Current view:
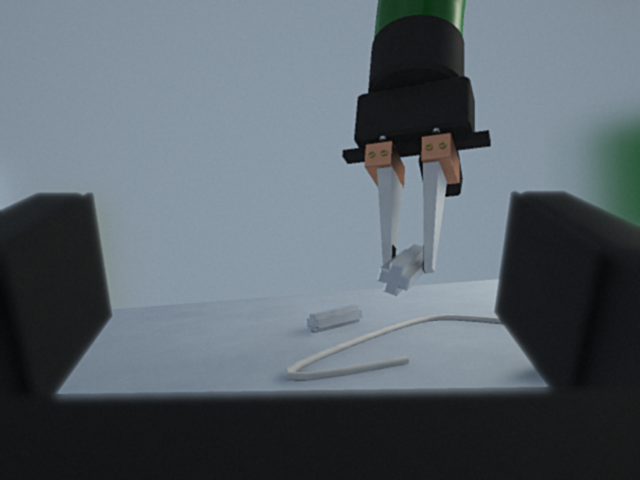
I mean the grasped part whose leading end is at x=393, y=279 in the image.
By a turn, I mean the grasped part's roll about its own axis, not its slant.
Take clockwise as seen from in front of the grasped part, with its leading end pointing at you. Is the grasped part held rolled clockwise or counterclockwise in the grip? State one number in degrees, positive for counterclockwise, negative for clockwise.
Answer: -21
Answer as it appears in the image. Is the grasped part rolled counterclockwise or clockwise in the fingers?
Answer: clockwise
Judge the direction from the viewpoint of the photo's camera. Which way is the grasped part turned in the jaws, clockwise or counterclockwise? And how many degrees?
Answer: 21° clockwise
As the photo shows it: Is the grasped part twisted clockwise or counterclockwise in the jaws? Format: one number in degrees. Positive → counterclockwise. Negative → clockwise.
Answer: -21
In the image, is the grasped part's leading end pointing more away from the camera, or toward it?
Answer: toward
